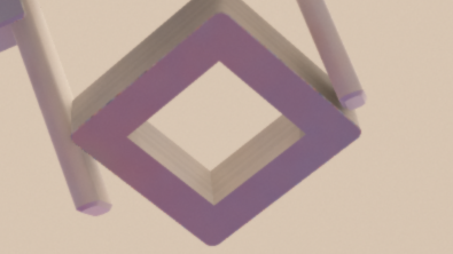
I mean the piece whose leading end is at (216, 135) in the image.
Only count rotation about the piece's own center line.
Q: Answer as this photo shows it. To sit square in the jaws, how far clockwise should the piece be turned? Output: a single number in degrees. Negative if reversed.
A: 21
